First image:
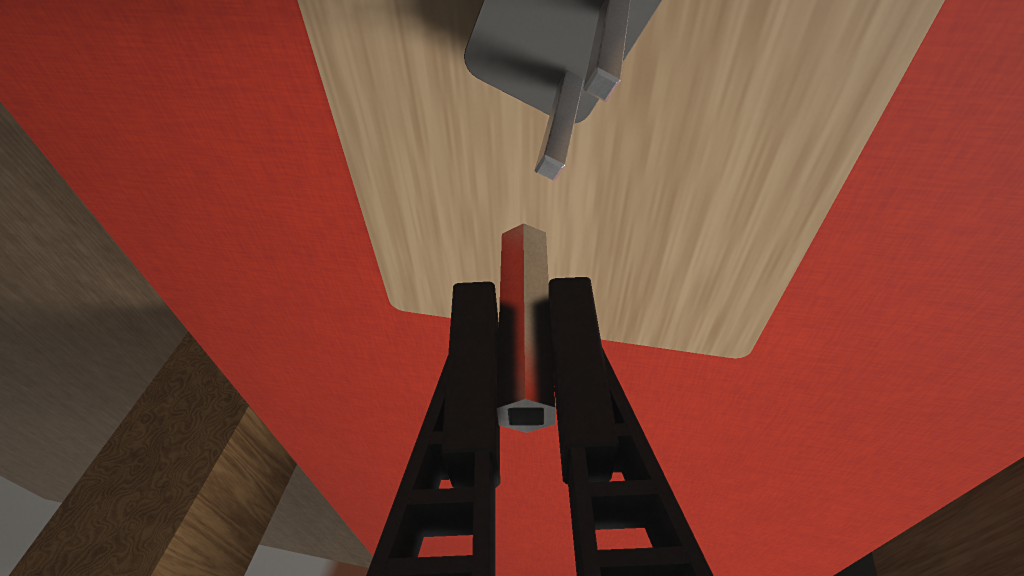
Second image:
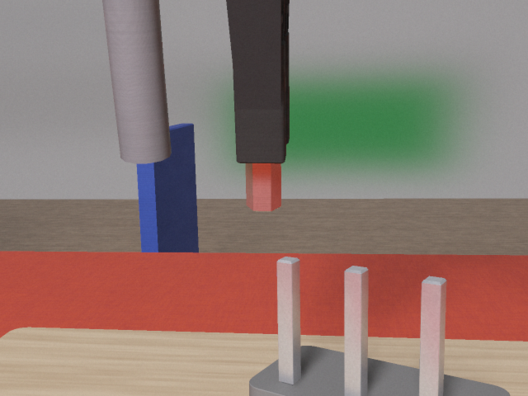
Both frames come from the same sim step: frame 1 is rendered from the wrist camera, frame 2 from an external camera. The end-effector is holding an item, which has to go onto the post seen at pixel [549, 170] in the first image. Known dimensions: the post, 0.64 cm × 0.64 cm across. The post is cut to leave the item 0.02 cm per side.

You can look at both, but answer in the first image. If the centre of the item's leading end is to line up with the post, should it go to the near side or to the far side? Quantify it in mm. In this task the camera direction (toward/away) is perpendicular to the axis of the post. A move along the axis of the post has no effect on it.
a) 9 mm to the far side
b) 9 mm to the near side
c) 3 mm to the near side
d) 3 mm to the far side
b
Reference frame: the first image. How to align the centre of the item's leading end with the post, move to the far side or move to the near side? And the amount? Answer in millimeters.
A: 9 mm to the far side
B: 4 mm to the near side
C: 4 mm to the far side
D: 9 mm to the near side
D
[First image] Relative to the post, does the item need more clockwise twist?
Yes.
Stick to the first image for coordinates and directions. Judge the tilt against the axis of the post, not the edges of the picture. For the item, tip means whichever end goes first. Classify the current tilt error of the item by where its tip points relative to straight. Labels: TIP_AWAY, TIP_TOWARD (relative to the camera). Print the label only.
TIP_AWAY
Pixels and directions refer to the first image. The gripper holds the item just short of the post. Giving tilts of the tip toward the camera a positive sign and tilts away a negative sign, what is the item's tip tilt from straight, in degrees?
-3.7°
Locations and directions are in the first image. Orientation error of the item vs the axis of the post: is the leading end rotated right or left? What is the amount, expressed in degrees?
Left, 10.2°
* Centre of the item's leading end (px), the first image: (524, 241)
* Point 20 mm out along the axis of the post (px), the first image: (536, 220)
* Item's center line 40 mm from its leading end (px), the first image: (525, 374)
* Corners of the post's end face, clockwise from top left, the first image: (544, 158), (562, 167), (553, 181), (535, 172)
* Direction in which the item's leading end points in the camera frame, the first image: [0.01, -0.73, 0.68]
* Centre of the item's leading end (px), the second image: (263, 206)
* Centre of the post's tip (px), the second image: (288, 258)
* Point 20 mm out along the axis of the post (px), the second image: (287, 204)
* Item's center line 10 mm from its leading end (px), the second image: (263, 180)
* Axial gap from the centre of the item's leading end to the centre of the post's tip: 19 mm
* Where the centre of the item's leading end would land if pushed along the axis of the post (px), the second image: (264, 256)
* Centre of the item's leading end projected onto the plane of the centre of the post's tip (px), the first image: (536, 195)
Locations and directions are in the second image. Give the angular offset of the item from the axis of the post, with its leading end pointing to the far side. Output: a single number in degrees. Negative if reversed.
10.8
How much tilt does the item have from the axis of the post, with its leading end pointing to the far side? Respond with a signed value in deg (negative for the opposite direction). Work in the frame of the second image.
10.8
